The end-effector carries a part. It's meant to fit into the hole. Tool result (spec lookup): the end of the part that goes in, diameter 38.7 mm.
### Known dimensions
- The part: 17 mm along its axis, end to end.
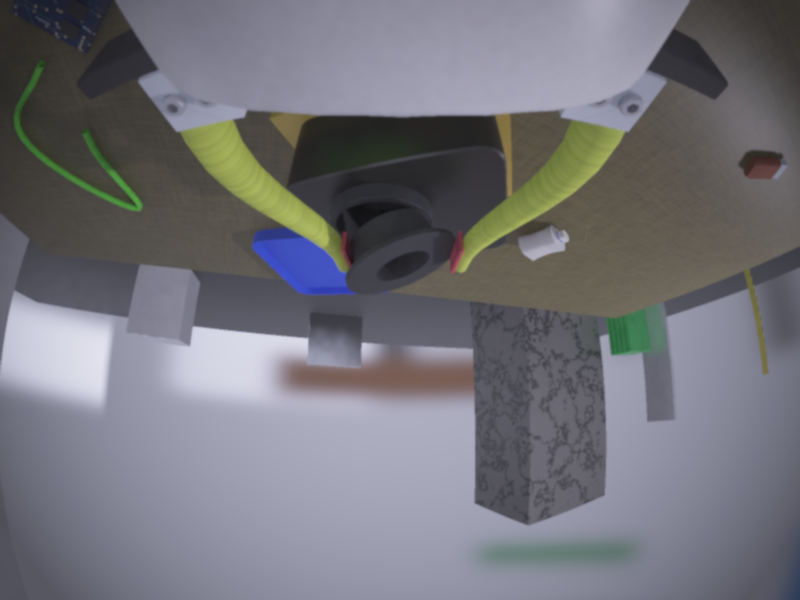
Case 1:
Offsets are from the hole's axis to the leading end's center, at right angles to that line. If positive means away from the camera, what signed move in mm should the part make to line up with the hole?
+5.2 mm

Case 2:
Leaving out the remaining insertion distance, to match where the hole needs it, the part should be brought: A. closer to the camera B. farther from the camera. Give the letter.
B

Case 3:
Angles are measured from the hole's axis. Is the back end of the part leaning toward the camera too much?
Yes

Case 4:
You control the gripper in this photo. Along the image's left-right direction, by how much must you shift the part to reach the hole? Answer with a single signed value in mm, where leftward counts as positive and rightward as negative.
+4.2 mm

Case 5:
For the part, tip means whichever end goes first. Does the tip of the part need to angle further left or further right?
Further right

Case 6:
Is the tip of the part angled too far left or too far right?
Too far left

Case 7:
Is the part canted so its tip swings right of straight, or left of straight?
Left
